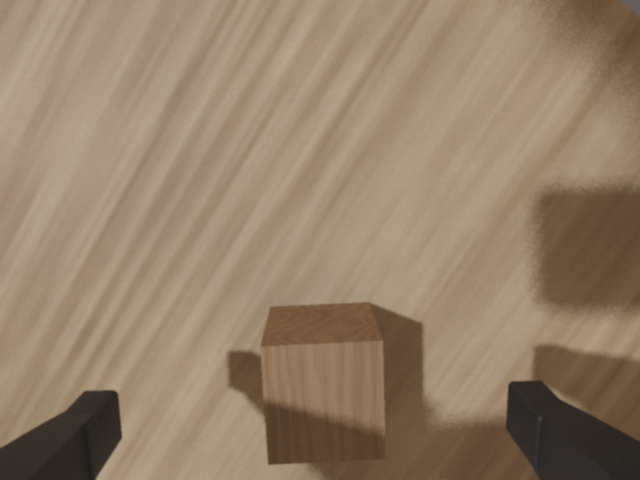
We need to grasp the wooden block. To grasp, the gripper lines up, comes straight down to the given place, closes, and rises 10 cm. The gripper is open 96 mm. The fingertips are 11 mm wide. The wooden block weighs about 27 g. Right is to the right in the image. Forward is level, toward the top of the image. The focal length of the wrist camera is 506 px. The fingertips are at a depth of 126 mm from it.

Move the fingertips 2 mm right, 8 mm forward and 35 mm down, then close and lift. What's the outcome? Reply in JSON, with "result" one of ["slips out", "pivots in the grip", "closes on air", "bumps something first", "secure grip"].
{"result": "secure grip"}
